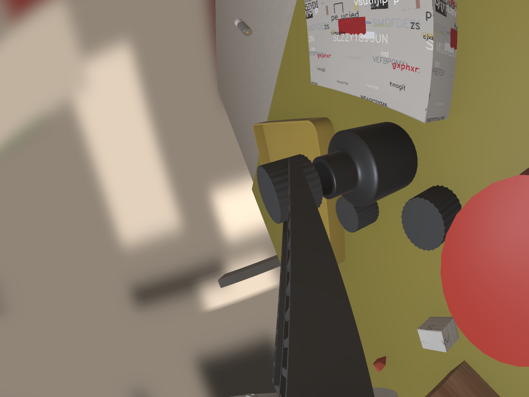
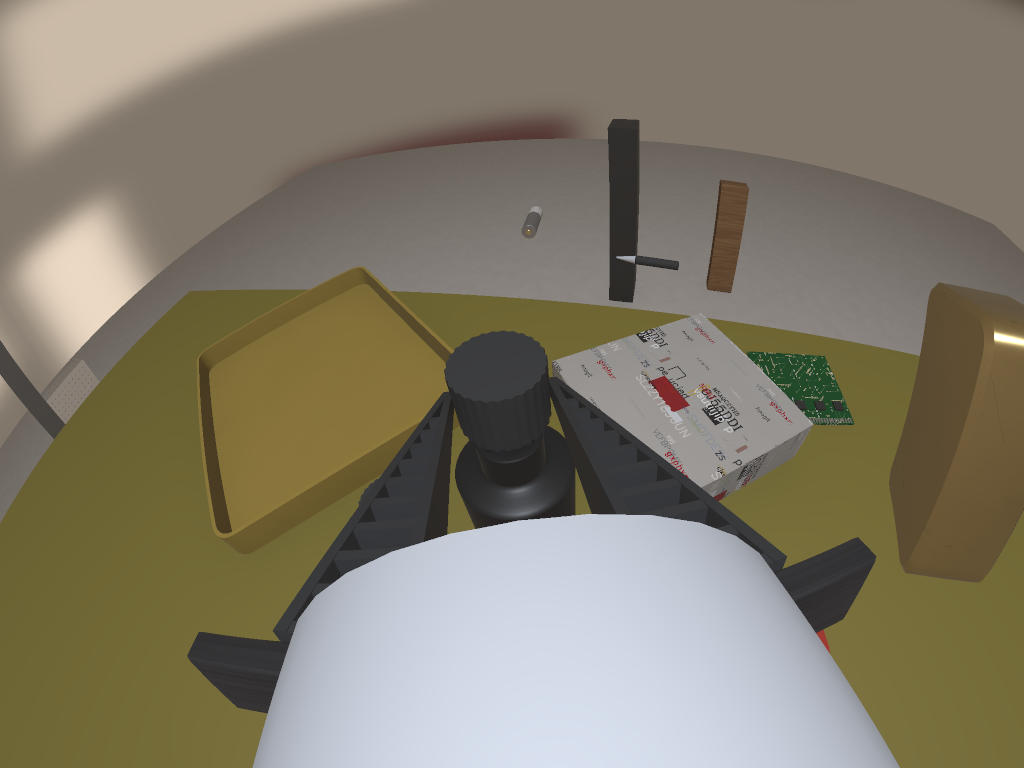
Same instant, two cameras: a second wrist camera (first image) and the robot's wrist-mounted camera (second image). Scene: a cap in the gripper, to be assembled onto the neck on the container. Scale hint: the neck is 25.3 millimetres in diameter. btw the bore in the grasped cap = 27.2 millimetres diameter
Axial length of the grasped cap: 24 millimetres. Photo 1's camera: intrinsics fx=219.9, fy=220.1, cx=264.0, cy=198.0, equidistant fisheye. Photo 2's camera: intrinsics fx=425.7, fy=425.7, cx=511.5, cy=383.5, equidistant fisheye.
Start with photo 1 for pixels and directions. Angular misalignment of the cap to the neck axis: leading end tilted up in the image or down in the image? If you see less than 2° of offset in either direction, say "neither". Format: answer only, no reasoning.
neither

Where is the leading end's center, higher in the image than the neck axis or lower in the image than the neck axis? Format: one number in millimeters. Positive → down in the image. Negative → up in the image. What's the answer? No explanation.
-0.9
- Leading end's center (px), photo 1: (306, 182)
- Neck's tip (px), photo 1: (322, 178)
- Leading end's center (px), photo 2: (504, 413)
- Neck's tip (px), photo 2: (507, 433)
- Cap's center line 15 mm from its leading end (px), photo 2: (499, 382)
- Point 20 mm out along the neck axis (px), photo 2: (500, 395)
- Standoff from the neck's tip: 10.0 mm
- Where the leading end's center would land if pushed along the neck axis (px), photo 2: (508, 431)
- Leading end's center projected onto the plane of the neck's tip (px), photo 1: (321, 177)

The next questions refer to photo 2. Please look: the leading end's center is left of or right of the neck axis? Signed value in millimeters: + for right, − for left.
0.4

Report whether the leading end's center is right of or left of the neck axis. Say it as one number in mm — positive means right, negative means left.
0.4
